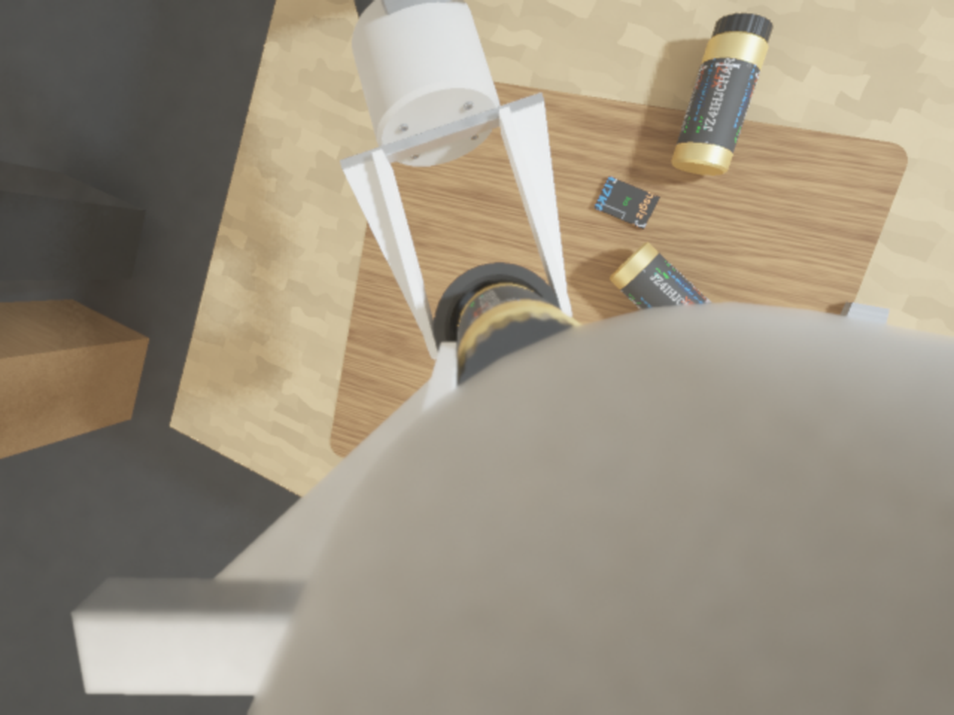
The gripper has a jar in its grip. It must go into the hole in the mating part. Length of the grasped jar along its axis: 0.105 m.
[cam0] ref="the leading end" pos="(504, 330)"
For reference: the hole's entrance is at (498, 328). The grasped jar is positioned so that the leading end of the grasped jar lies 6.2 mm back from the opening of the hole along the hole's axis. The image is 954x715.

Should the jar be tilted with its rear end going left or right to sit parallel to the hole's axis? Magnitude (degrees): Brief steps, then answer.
Leading end at (504, 330)
30 mm back along its center line: (510, 342)
If it were straight, that would be at (506, 332)
The difference has a component of 4.5 px right
At about 2.5 px/mm, that's 4.5 / 2.5 = 1.8 mm
Its rear end leans asin(1.8 / 30) = 3° that way, so its leading end points left
Final answer: 3 degrees left

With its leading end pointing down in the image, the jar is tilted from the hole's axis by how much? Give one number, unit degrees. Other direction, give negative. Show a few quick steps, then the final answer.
Leading end at (504, 330)
30 mm back along its center line: (510, 342)
If it were straight, that would be at (506, 332)
The difference has a component of 9.7 px down in the image
At about 2.49 px/mm, that's 9.7 / 2.49 = 3.9 mm
Its rear end leans asin(3.9 / 30) = 7° that way, so its leading end points up in the image
Final answer: -7

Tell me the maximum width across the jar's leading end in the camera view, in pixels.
85

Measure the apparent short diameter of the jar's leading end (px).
83

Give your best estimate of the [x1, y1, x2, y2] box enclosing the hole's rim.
[449, 278, 547, 377]

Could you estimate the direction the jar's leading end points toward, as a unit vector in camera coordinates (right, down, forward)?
[0.00, -0.22, 0.98]

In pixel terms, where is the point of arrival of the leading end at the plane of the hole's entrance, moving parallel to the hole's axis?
(504, 330)

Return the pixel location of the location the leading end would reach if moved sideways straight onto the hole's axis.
(498, 329)

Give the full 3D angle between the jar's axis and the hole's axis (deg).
8
